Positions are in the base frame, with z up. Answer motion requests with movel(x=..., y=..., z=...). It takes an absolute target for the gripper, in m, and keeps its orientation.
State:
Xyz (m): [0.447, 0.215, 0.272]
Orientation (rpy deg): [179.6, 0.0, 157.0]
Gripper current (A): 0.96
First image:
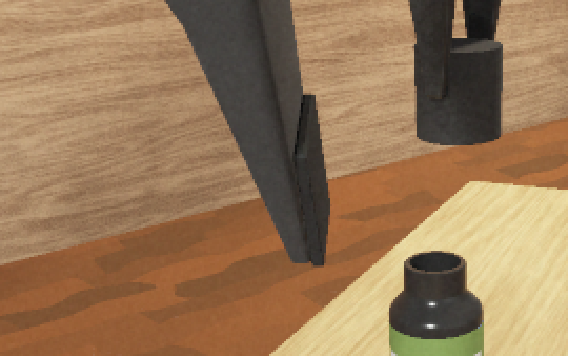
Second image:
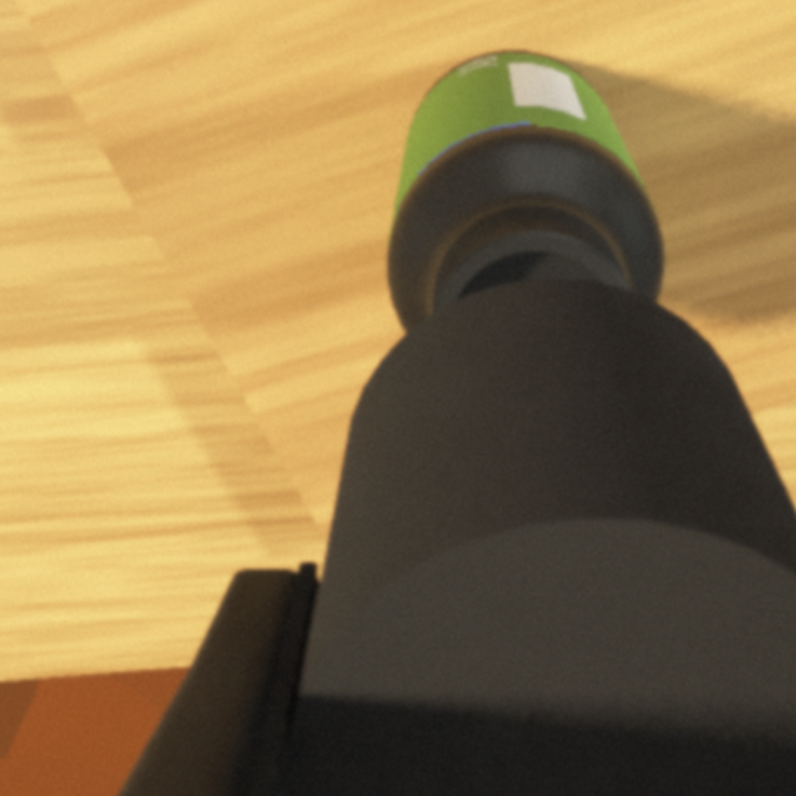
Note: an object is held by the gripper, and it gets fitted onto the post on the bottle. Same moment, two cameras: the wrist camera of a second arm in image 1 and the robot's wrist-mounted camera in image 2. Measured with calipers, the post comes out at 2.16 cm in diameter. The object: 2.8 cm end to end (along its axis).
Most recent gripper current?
0.96 A
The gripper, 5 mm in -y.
movel(x=0.447, y=0.210, z=0.272)
